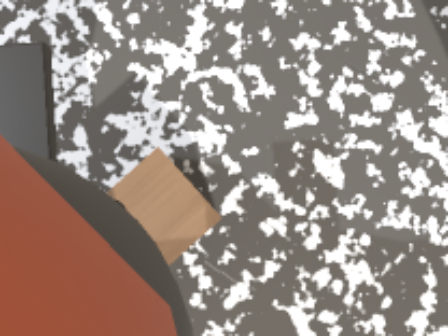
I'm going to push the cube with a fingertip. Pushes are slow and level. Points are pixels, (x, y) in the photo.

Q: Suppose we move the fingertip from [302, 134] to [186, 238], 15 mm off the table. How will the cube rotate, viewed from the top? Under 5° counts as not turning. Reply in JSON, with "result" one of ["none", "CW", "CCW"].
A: {"result": "CW"}
